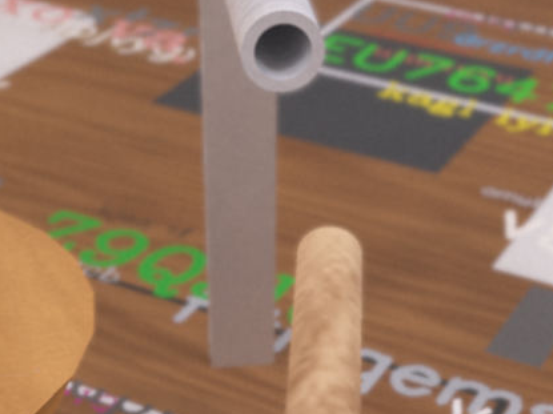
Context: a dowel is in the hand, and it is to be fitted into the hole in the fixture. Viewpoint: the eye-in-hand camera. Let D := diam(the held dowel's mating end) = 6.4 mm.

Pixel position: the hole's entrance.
[283, 52]

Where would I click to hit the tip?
[329, 251]

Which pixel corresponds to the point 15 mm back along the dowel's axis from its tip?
[325, 341]

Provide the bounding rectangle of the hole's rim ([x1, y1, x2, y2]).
[254, 23, 312, 79]

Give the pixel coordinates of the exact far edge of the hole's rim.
[291, 78]

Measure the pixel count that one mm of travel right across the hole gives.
8.8

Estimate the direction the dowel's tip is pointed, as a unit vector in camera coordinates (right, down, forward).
[0.03, -0.66, 0.75]

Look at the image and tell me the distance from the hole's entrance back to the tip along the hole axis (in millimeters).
31

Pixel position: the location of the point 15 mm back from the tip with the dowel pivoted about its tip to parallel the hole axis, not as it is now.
[356, 335]

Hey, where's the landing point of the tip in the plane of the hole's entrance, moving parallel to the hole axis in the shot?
[287, 117]

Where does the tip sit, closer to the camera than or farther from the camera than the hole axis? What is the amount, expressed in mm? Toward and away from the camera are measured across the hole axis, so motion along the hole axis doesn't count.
8 mm farther

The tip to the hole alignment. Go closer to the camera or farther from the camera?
closer

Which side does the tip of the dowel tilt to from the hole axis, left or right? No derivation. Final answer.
right

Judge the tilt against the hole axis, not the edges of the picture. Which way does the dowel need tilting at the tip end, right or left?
Left
